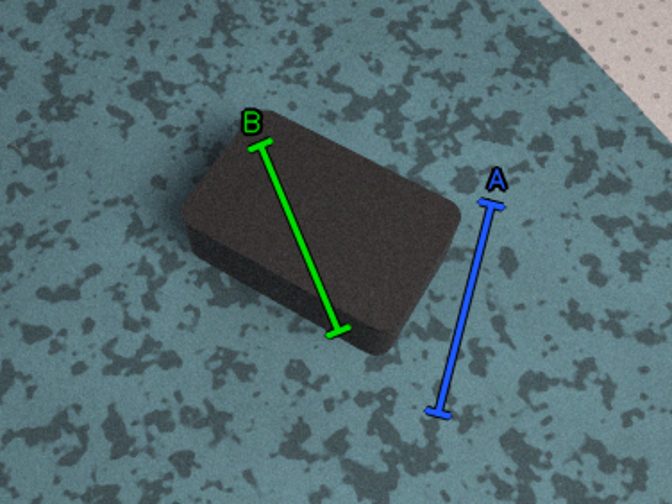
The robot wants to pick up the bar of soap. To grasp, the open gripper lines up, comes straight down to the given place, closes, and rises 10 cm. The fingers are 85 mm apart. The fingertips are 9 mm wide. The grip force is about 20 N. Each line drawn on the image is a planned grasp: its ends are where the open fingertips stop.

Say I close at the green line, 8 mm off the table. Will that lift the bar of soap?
No
